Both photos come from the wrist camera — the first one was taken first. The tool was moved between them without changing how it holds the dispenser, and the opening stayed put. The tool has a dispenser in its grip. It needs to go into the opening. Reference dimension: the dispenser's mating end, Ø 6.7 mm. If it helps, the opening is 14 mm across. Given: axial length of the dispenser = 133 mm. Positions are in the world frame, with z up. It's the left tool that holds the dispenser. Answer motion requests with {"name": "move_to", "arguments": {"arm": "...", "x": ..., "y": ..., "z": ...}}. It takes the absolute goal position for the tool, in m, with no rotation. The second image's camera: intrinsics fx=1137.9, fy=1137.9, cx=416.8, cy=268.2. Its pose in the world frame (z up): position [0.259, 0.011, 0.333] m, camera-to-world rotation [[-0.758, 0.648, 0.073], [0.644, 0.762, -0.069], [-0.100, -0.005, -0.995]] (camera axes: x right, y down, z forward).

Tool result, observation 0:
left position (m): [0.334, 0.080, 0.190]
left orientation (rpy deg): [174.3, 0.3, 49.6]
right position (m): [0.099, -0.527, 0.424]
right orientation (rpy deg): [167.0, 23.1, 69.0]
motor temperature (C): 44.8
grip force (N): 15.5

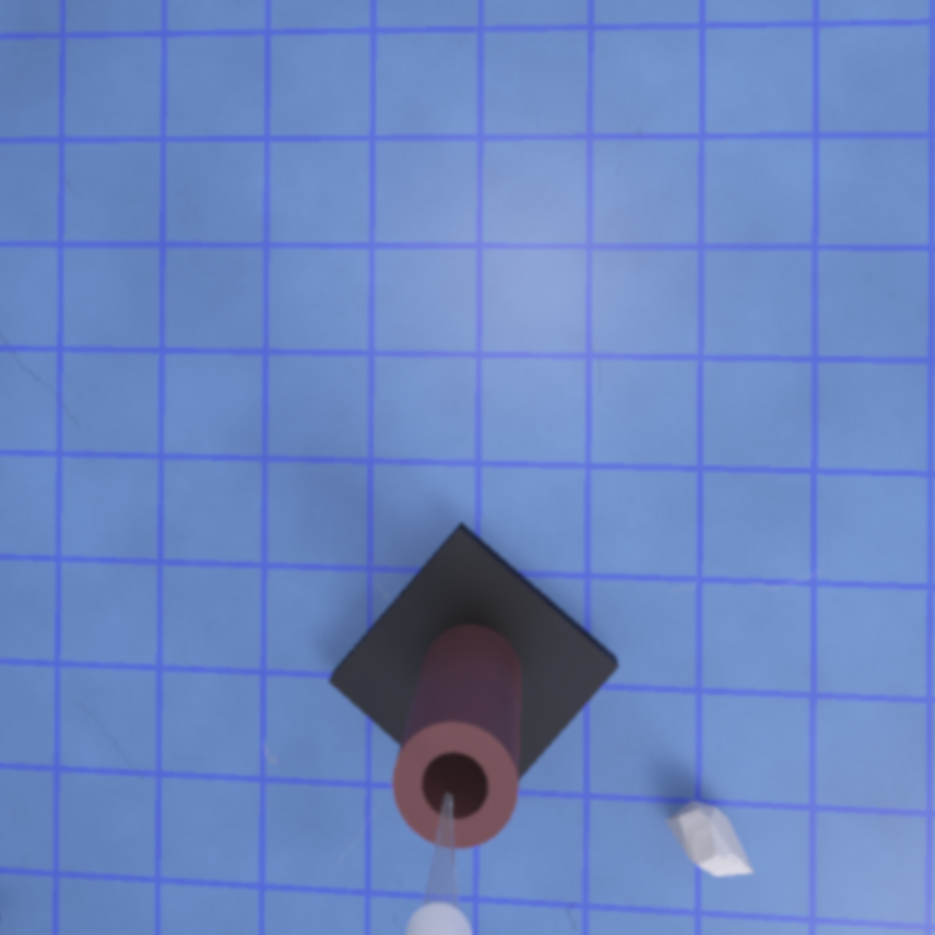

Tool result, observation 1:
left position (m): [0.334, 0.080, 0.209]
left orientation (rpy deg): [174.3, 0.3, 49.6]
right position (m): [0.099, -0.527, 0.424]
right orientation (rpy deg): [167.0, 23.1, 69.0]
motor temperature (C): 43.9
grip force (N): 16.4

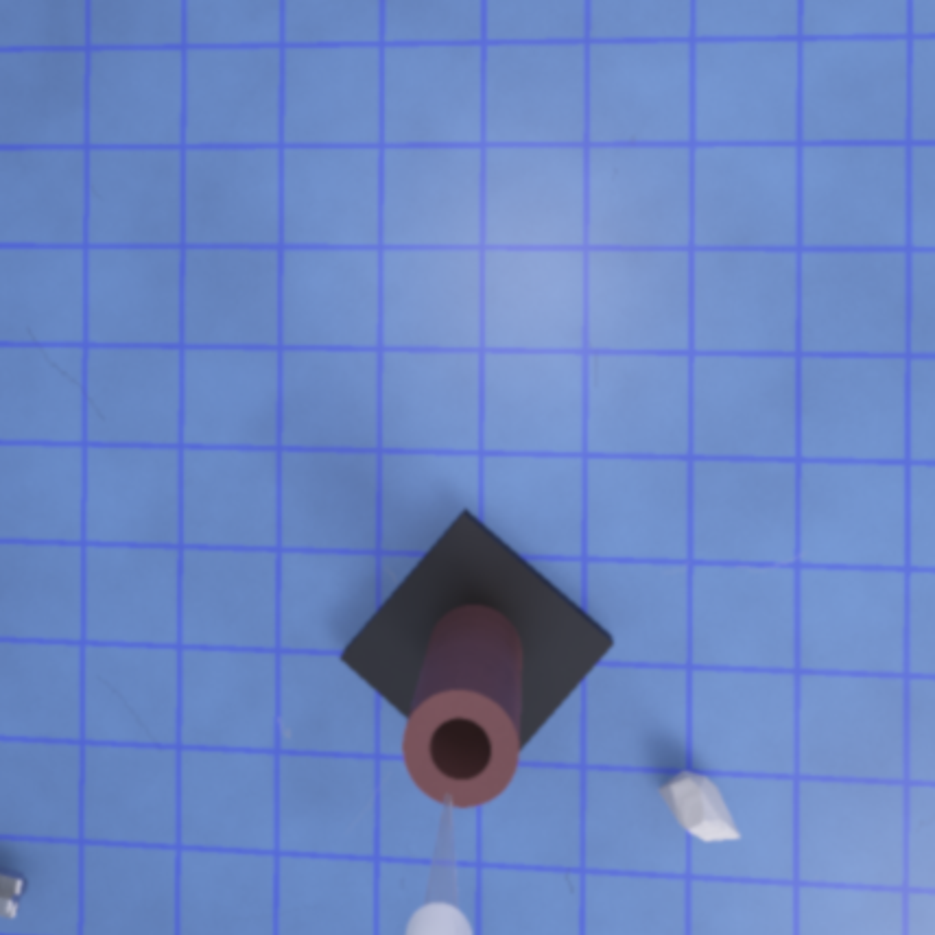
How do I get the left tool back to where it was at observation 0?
{"name": "move_to", "arguments": {"arm": "left", "x": 0.334, "y": 0.080, "z": 0.190}}

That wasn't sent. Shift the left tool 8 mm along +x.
{"name": "move_to", "arguments": {"arm": "left", "x": 0.342, "y": 0.080, "z": 0.209}}
